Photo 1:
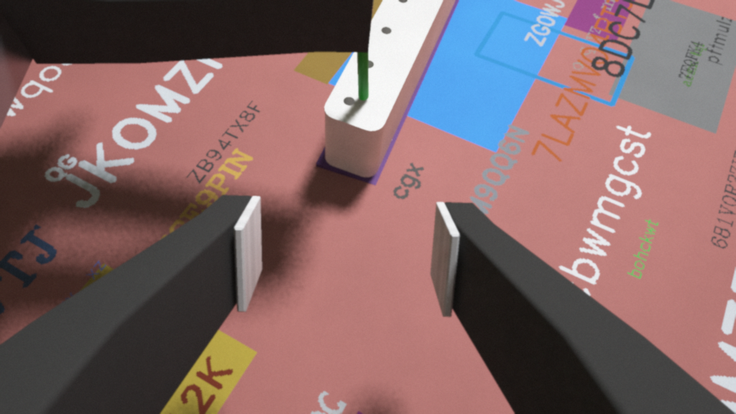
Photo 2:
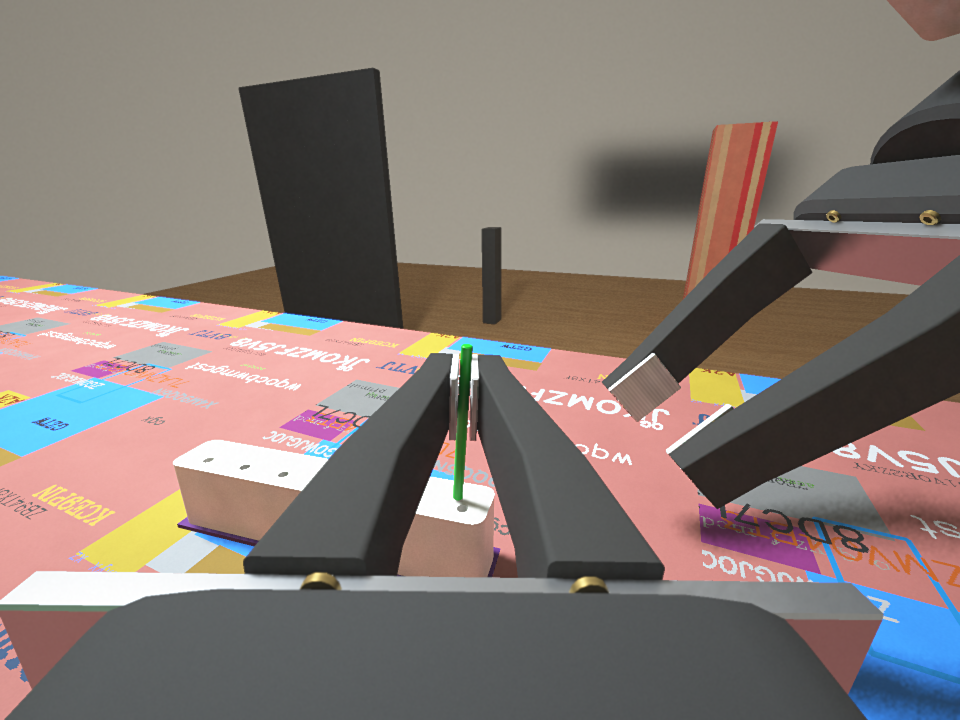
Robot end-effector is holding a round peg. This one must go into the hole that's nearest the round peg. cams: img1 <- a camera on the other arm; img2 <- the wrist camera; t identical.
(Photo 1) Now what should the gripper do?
Swing the round peg's rear end 4 degrees right and 4 degrees away from the camera, pivoting on its tip. Move the round peg 6 mm left and 2 mm toward the camera. Then guide it straight in.
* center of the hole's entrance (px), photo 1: [349, 101]
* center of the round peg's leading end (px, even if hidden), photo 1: [363, 96]
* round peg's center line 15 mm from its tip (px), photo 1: [363, 72]
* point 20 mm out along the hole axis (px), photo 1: [350, 66]
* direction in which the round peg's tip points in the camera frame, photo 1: [0.00, 0.43, 0.90]
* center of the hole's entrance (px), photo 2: [462, 508]
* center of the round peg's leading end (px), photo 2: [457, 497]
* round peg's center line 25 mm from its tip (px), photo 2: [460, 447]
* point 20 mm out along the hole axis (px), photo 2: [461, 466]
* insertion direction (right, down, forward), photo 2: [0.00, 0.95, 0.32]
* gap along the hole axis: 1 mm
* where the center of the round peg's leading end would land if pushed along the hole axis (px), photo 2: [457, 499]
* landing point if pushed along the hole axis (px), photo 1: [363, 98]
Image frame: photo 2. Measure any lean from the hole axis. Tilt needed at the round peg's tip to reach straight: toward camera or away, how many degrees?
Toward, 4°
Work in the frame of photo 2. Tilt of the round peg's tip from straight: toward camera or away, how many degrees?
Away, 4°
